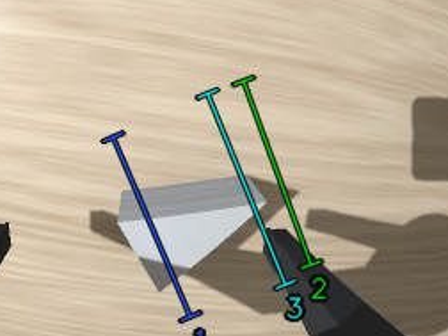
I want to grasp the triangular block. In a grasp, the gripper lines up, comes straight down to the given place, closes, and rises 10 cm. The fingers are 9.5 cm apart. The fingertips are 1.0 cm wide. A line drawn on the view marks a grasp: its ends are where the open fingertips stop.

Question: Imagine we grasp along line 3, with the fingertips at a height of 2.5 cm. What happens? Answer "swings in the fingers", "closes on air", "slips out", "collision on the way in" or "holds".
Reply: holds
